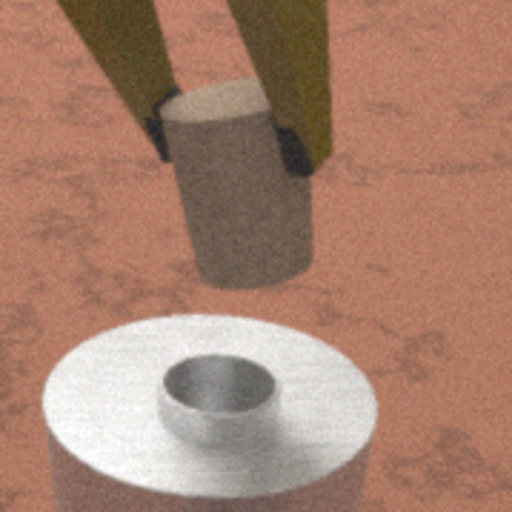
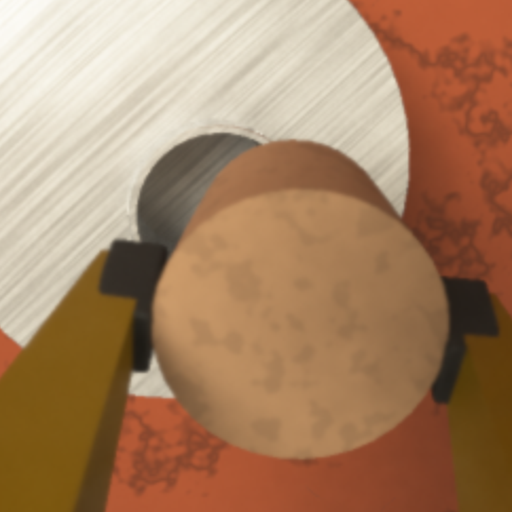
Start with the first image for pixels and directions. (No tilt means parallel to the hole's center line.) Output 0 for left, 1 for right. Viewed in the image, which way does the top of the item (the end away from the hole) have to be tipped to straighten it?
1

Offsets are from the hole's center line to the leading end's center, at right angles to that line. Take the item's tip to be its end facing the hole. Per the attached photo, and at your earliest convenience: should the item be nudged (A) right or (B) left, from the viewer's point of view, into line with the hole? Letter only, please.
B

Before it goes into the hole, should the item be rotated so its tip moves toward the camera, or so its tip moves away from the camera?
It should be rotated so its tip moves away from the camera.

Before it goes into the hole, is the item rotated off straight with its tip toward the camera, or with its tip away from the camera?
It's rotated with its tip toward the camera.

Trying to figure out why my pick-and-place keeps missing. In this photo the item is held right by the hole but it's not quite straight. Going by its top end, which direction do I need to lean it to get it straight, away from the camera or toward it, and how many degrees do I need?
Toward the camera, 3°
